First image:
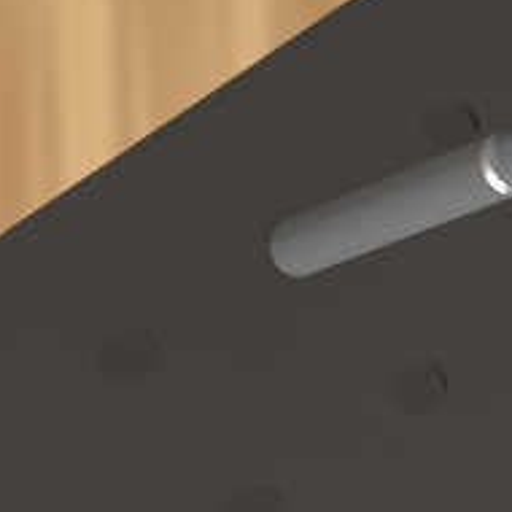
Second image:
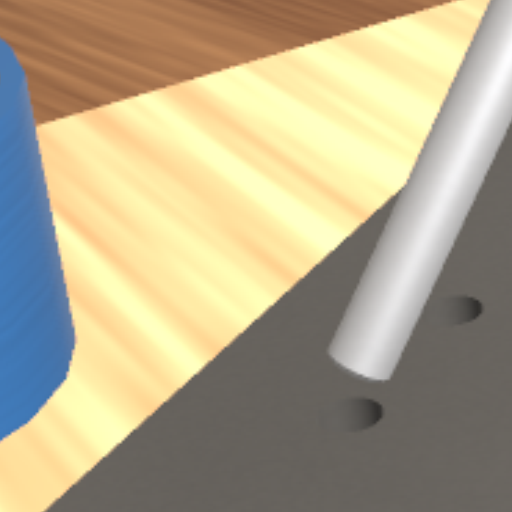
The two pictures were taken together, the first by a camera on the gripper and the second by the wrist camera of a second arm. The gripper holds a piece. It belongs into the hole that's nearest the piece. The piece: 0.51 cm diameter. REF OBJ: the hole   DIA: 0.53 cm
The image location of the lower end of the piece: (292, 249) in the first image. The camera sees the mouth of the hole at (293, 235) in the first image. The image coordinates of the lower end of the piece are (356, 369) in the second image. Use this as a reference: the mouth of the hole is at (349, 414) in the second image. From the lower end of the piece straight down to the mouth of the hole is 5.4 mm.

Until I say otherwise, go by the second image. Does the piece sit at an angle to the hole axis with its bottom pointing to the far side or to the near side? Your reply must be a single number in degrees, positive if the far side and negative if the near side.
-11

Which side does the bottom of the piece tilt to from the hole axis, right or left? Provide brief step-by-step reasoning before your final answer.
Bottom at (356, 369)
20 mm back along its center line: (468, 129)
If it were straight, that would be at (324, 124)
The difference has a component of 145.0 px right
At about 14.02 px/mm, that's 145.0 / 14.02 = 10.3 mm
Its top leans asin(10.3 / 20) = 31° that way, so its bottom points left
Final answer: left

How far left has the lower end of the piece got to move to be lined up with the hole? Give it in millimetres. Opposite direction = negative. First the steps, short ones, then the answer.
Bottom at (356, 369), hole at (349, 414)
Gap along the axis ≈ 5.4 mm
Pushed straight in, it lands at (364, 431)
Its miss has a component of 12.5 px right
Scale that way ≈ 13.17 px/mm
Offset = 12.5 / 13.17 = 0.9 mm
Final answer: 0.9

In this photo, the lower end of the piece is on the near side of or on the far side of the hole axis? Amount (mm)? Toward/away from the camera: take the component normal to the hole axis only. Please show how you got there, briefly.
The second image: bottom at (356, 369), hole at (349, 414)
The first image: bottom at (292, 249), hole at (293, 235)
Let g be the gap along the axis, d the offset away from the second image's camera, and s the offset to the right in the second image
s ≈ 0.9 mm
In the second image it looks 3.3 mm out along the axis: 0.87 g + 0.5 d = 3.3
In the first image it looks -1.2 mm out along the axis: 0.3 g + 0.89 d - 0.36 s = -1.2
Solving: g = 5.4 mm, d = -2.8 mm
Final answer: 2.8 mm to the near side
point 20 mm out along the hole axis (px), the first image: (292, 162)
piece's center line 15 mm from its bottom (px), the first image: (392, 209)
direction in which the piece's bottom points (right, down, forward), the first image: [-0.70, 0.24, 0.67]
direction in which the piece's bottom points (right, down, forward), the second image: [-0.40, 0.88, 0.25]
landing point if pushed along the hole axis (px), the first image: (292, 267)
